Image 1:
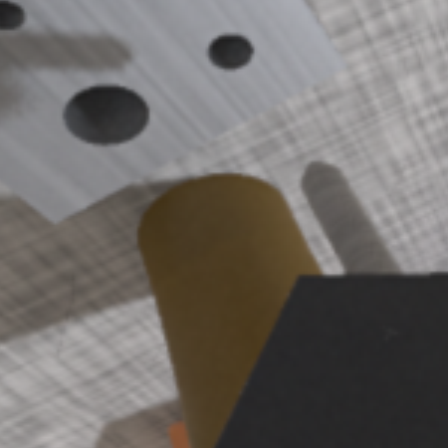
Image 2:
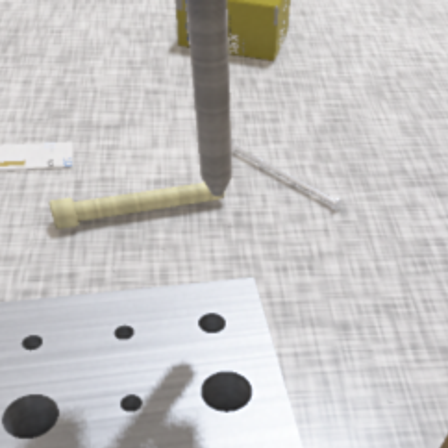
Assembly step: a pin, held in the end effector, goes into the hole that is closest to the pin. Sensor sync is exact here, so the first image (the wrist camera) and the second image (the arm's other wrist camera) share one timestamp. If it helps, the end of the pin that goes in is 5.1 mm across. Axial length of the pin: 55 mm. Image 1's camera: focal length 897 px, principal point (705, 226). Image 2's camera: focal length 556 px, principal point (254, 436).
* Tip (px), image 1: (314, 167)
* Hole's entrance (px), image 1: (230, 52)
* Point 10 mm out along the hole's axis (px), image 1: (250, 92)
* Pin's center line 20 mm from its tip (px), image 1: (372, 269)
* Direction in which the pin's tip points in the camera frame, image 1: [-0.57, -0.59, 0.58]
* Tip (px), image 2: (217, 192)
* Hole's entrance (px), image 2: (212, 323)
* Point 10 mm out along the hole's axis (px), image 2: (211, 284)
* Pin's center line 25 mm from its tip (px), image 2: (206, 5)
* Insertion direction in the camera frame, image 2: [-0.05, 0.54, 0.84]
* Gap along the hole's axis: 26.7 mm
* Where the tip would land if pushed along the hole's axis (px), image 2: (218, 313)
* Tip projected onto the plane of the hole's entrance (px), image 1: (254, 52)

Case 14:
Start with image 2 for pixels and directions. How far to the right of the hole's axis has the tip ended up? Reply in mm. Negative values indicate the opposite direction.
+1.3

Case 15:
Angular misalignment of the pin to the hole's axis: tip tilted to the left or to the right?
Right

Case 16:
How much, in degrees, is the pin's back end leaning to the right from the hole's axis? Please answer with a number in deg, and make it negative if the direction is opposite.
-2.8

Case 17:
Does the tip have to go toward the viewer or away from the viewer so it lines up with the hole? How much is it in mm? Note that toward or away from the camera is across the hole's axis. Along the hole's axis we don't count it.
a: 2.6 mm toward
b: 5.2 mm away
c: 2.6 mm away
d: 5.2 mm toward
a

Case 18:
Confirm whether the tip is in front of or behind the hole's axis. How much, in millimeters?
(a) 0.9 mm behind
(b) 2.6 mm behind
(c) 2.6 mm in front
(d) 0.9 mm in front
b

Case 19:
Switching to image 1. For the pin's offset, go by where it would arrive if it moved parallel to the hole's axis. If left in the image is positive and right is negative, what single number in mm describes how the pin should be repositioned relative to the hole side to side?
+2.6 mm

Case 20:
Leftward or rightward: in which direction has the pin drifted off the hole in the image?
Rightward
